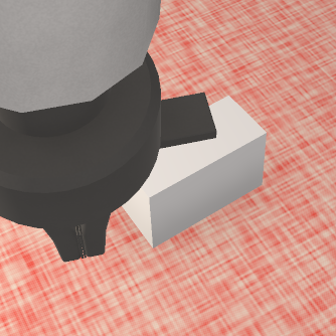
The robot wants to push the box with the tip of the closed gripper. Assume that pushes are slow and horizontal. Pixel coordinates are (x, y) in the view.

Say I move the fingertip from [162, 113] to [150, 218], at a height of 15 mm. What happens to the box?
It slides, and turns counterclockwise by about 35° (seen from above).
